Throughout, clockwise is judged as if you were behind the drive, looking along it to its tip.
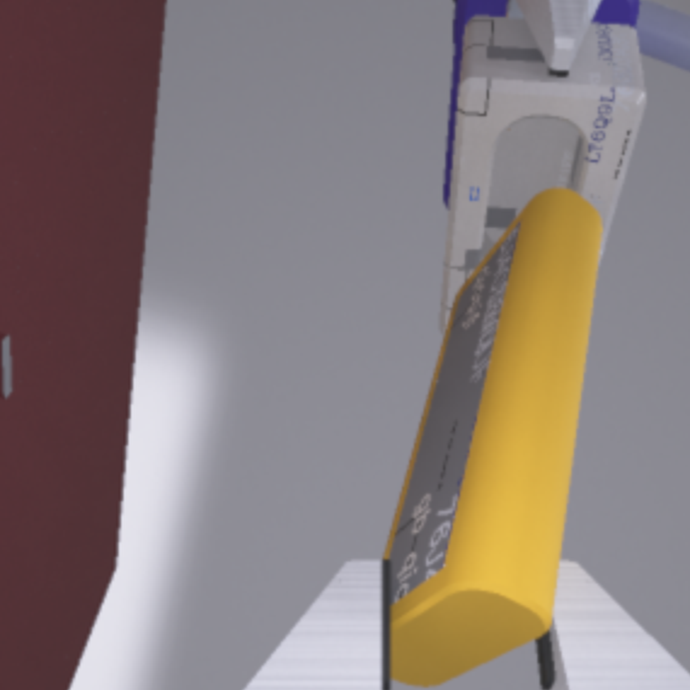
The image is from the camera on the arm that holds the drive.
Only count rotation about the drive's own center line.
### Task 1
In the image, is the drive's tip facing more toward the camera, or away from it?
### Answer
away
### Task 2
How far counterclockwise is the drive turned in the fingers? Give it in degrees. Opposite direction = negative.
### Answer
-29
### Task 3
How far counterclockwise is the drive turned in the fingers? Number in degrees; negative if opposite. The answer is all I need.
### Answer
-29
